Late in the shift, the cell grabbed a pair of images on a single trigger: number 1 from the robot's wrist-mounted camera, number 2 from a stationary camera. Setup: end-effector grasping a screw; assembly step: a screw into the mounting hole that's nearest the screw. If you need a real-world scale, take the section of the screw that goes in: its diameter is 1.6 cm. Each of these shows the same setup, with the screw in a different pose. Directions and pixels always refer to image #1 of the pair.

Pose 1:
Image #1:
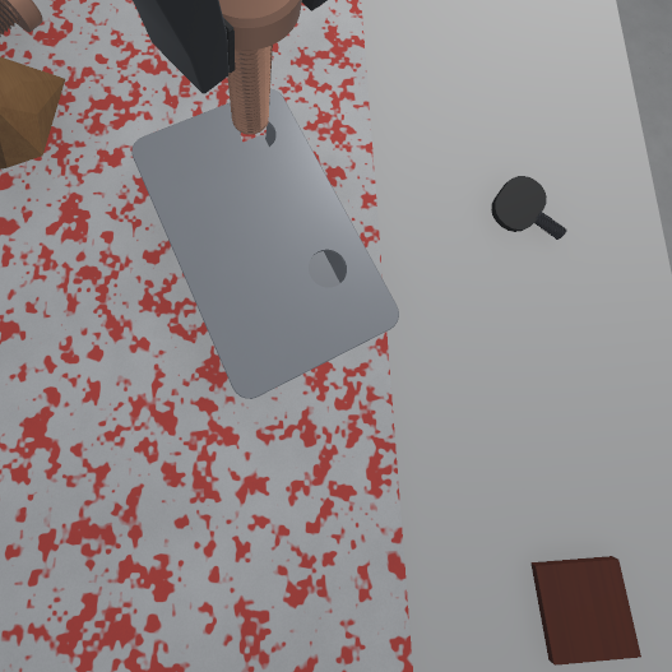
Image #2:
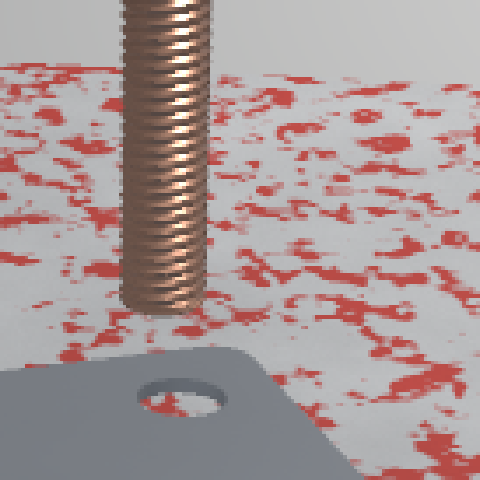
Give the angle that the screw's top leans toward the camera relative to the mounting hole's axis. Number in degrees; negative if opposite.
2

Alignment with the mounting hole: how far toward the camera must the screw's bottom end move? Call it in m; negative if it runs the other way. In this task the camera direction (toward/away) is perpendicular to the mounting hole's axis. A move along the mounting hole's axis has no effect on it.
-0.0033
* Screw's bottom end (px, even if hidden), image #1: (250, 118)
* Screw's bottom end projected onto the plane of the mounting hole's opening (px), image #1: (249, 140)

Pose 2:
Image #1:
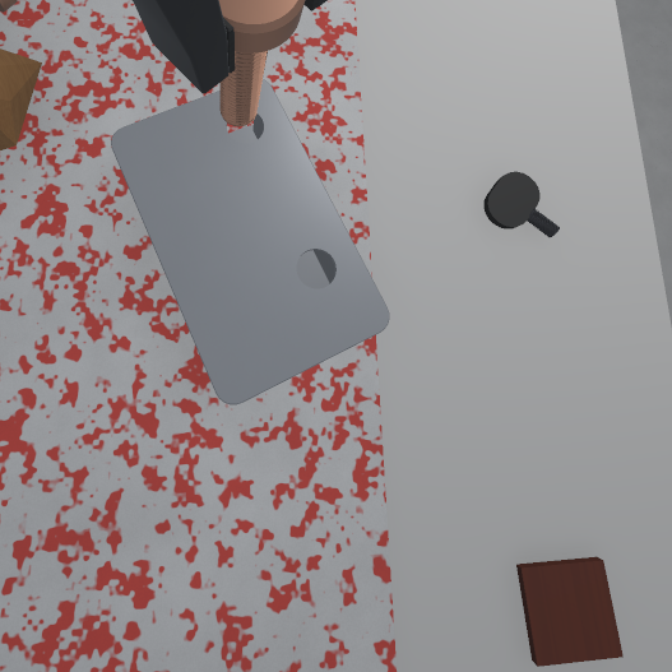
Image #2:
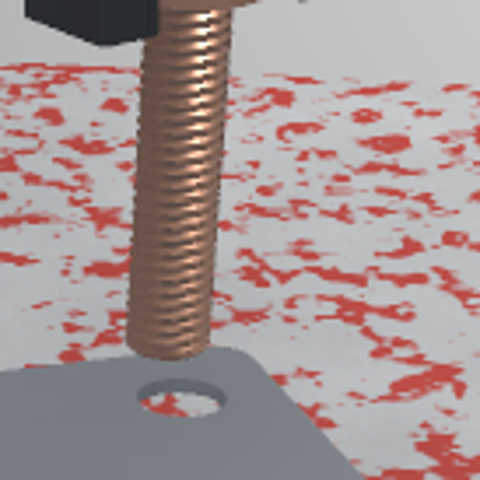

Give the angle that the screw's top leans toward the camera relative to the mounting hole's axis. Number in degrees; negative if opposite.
3

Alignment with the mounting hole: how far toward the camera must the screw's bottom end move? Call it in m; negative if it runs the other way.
0.0025
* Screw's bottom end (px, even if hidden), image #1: (238, 110)
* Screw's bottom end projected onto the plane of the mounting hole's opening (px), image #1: (237, 120)

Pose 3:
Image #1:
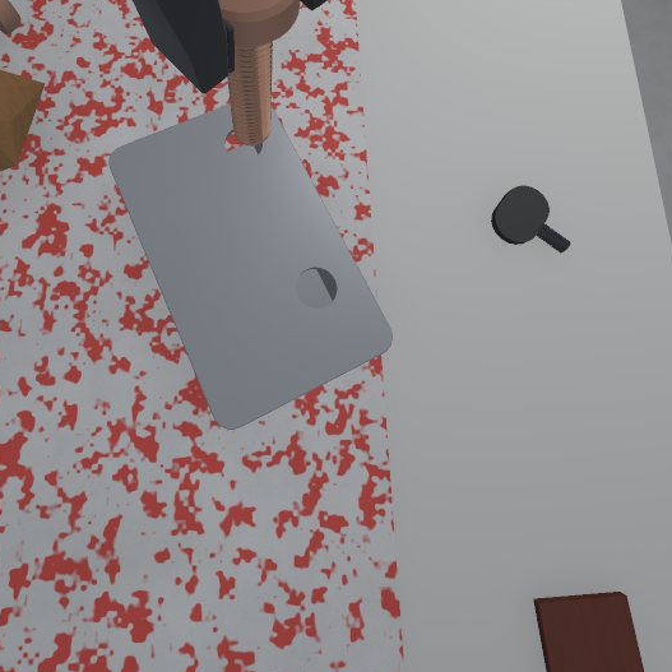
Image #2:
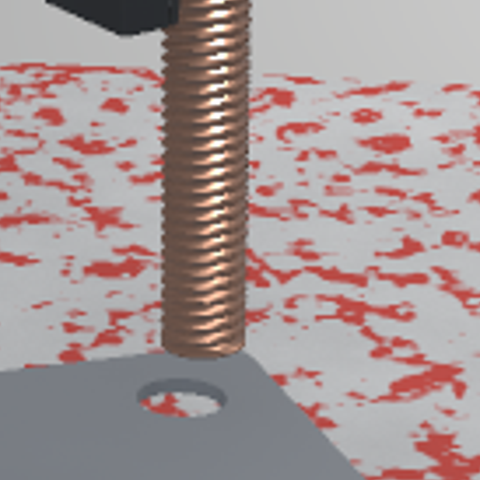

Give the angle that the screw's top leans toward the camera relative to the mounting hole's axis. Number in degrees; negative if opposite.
-3

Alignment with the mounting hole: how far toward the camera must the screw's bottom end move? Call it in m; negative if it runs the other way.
0.0014
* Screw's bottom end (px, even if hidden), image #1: (251, 130)
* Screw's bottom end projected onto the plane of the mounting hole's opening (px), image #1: (251, 140)

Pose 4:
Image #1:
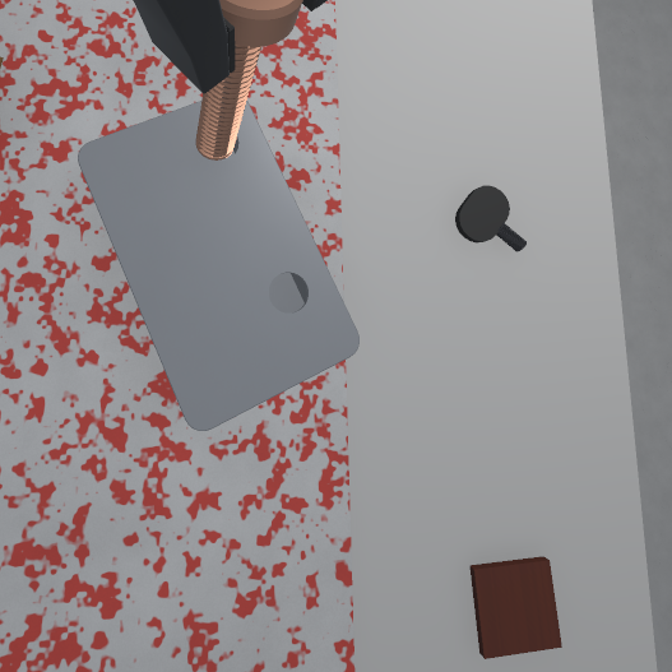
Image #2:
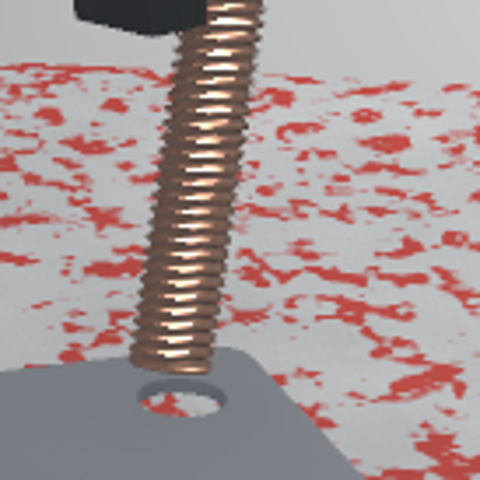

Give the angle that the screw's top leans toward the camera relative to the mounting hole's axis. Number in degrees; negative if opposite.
-14

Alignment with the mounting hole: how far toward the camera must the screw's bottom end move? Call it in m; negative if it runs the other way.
-0.0042
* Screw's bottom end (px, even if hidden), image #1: (214, 145)
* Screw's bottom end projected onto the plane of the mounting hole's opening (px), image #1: (213, 151)
